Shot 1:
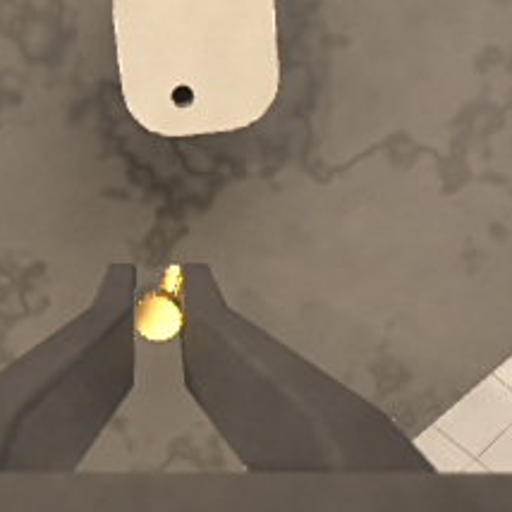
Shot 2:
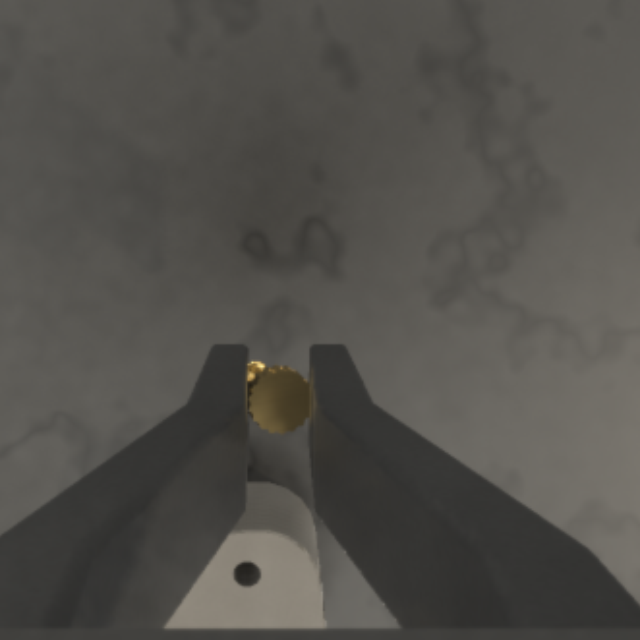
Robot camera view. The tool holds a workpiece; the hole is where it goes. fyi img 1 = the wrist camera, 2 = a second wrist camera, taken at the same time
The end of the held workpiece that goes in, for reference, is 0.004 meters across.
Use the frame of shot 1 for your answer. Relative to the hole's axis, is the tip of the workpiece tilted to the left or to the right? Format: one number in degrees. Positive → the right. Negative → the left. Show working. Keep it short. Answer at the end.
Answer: Tip at [173, 273]
20 mm back along its center line: [157, 314]
If it were straight, that would be at [176, 304]
The difference has a component of 18.4 px to the left
At about 5.05 px/mm, that's 18.4 / 5.05 = 3.6 mm
Its rear end leans asin(3.6 / 20) = 10° that way, so its tip points to the right
Final answer: 10
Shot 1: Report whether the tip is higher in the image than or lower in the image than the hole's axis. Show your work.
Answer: Tip at [173, 273], hole at [182, 96]
Gap along the axis ≈ 3.3 mm
Pushed straight in, it lands at [173, 269]
Its miss has a component of 172.4 px toward the bottom of the picture
Scale that way ≈ 4.5 px/mm
Offset = 172.4 / 4.5 = 38.3 mm
Final answer: lower
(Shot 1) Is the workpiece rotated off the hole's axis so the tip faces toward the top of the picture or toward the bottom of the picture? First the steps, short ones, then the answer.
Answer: Tip at [173, 273]
20 mm back along its center line: [157, 314]
If it were straight, that would be at [176, 304]
The difference has a component of 11.3 px toward the bottom of the picture
At about 4.76 px/mm, that's 11.3 / 4.76 = 2.4 mm
Its rear end leans asin(2.4 / 20) = 7° that way, so its tip points toward the top of the picture
Final answer: up
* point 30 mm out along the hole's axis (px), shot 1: [189, 112]
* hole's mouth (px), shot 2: [247, 574]
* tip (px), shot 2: [255, 372]
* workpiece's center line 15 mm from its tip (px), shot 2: [273, 392]
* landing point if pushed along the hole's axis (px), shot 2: [256, 366]
